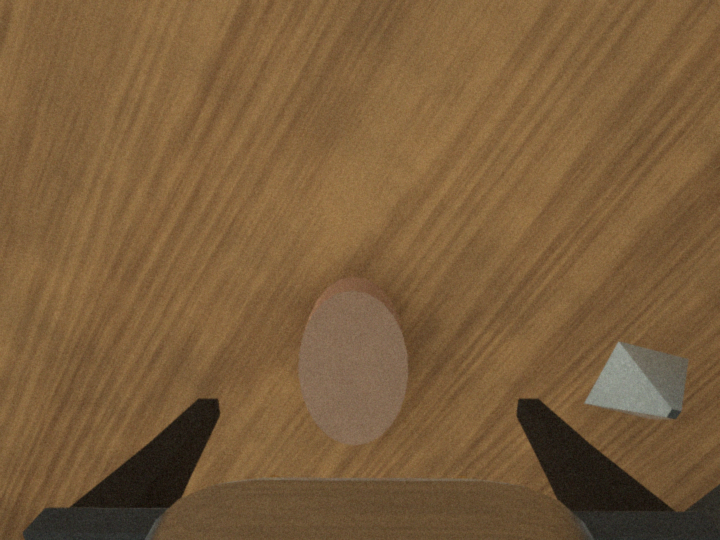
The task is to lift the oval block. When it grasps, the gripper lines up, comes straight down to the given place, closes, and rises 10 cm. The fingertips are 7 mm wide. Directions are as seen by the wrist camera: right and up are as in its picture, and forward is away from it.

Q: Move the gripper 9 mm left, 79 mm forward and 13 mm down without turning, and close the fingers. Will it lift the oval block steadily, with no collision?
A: Yes.
